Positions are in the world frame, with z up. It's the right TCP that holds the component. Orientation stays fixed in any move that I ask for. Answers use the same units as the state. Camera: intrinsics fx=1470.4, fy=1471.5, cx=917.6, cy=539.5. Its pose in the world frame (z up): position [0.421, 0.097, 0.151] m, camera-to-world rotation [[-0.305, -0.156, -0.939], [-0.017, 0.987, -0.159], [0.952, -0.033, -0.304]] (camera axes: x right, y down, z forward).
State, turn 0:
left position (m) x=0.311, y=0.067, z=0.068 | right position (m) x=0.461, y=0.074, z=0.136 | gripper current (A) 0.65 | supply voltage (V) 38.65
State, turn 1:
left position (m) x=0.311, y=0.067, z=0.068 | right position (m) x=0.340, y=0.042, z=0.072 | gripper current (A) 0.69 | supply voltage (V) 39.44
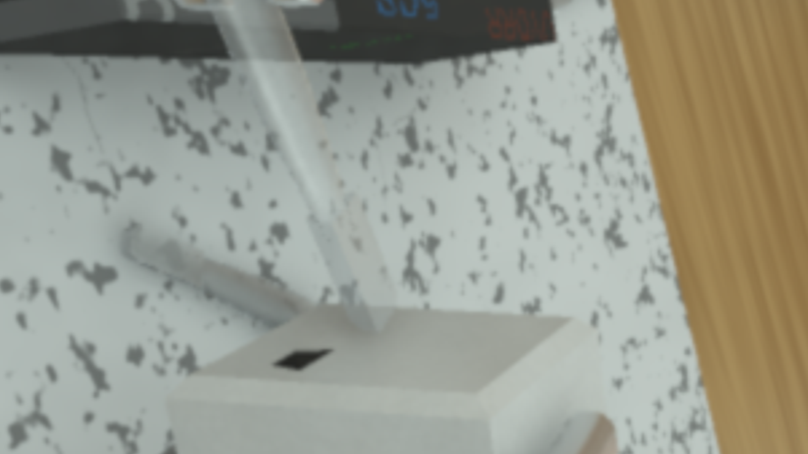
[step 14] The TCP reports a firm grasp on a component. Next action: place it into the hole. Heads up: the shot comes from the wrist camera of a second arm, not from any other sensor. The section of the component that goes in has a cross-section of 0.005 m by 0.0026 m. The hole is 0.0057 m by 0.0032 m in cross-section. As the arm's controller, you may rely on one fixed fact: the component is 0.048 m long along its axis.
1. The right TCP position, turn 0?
x=0.461, y=0.074, z=0.136
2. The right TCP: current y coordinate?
0.042 m
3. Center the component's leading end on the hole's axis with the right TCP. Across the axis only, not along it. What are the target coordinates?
x=0.346, y=0.045, z=0.069
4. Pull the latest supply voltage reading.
39.44 V
